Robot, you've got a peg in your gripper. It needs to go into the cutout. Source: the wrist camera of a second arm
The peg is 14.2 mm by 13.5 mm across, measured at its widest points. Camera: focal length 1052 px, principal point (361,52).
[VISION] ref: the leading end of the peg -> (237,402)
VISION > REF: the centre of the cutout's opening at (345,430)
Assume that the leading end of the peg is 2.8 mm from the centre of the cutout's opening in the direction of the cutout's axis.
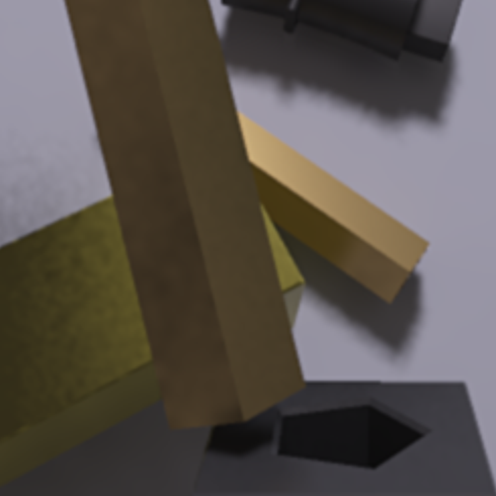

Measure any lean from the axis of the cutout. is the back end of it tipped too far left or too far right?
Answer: left
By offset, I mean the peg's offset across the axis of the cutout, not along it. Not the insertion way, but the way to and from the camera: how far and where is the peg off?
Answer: 0.9 mm too far from the camera
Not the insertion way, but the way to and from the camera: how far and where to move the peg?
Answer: 0.9 mm closer to the camera
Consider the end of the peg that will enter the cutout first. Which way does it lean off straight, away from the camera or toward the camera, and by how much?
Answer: Toward the camera, 7°
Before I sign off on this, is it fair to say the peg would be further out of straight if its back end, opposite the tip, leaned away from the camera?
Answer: Yes
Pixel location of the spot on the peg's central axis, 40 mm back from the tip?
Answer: (143,28)
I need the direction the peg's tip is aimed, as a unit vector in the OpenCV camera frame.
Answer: [0.25, 0.97, -0.02]
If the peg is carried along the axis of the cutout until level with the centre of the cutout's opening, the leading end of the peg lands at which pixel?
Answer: (237,429)
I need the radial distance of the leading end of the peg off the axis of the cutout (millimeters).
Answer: 11.2 mm
